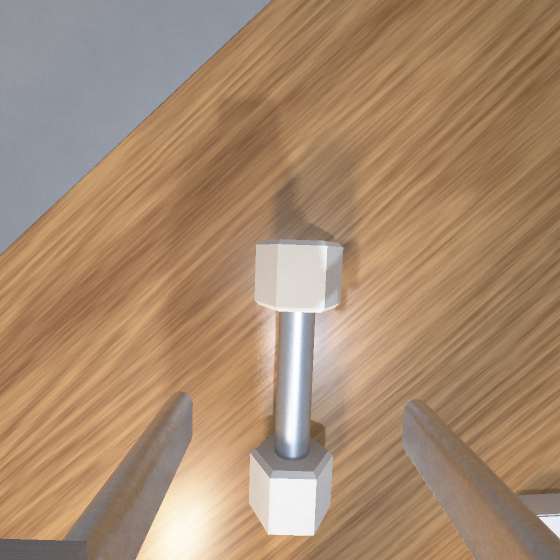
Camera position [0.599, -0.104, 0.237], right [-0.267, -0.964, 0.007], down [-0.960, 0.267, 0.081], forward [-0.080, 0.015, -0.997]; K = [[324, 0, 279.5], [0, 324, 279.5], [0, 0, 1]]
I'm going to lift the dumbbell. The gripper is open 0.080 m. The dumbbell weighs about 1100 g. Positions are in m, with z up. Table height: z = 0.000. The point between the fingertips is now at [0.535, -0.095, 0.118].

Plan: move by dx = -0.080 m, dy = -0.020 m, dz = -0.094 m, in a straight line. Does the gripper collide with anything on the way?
Yes.
